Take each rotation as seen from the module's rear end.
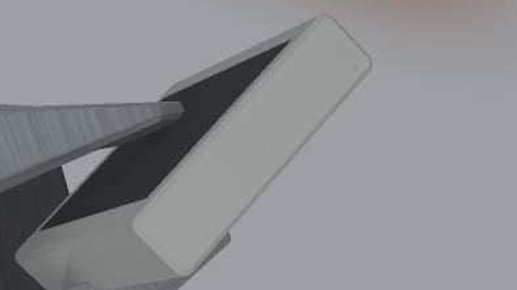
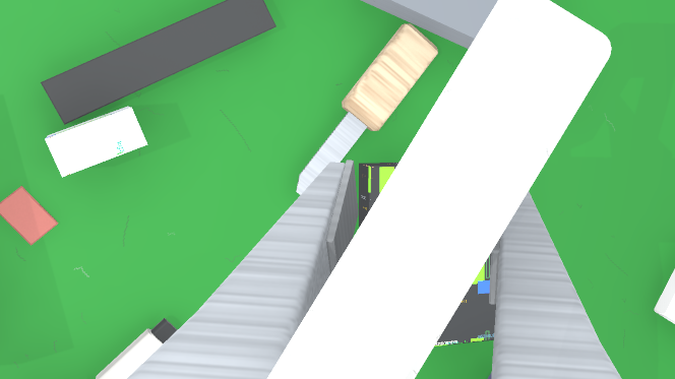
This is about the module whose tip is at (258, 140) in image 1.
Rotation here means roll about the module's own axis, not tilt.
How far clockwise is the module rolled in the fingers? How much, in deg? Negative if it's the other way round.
27.7
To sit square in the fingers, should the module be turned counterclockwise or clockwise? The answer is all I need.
Counterclockwise
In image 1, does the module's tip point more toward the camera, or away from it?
Toward
